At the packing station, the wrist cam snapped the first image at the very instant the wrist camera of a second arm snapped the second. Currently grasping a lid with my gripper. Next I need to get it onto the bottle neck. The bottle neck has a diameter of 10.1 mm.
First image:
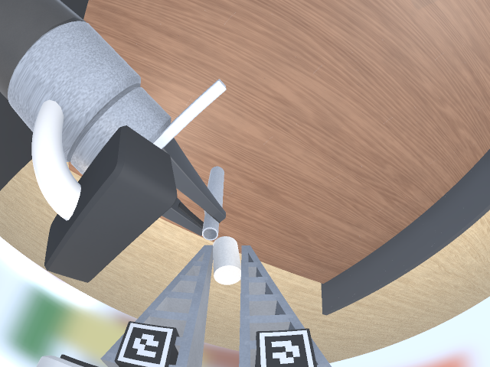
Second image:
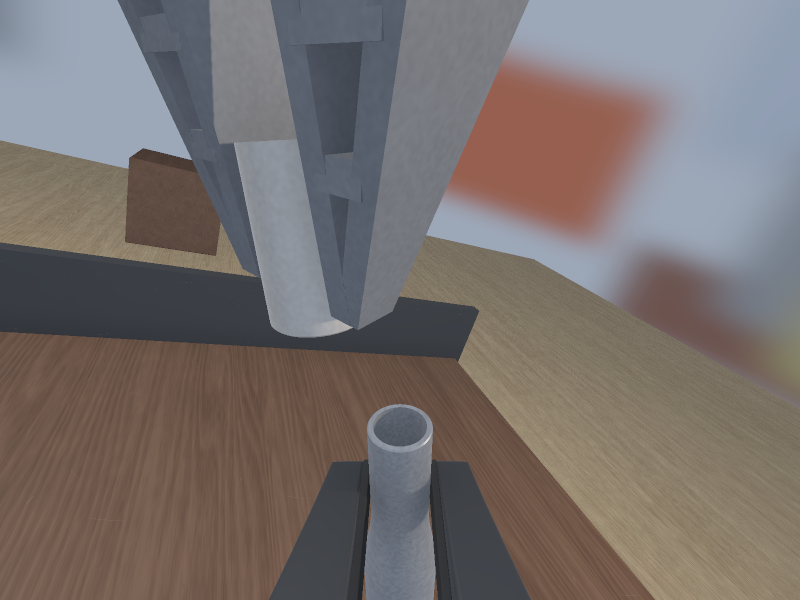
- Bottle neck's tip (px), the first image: [210, 234]
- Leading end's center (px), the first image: [225, 245]
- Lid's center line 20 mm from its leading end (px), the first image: [227, 271]
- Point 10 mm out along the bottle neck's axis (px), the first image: [209, 244]
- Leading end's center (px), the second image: [321, 315]
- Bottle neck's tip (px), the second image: [400, 425]
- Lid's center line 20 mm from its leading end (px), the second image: [299, 161]
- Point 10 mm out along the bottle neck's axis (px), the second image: [400, 372]
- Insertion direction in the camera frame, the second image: [0.00, 0.90, 0.44]
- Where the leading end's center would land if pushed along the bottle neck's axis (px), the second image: [331, 415]
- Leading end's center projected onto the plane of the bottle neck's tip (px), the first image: [225, 226]
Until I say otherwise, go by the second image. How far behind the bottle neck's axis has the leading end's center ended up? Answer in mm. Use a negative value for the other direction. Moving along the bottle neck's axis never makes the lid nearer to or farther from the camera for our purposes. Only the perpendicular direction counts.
3.4
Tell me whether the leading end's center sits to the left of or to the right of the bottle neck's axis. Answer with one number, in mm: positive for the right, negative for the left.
-10.5
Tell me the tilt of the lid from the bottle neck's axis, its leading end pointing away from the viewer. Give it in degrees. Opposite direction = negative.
-3
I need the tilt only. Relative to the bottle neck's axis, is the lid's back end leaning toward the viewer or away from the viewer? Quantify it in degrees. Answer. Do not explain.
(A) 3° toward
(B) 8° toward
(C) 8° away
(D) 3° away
D
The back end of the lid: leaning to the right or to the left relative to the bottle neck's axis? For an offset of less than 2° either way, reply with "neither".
Left
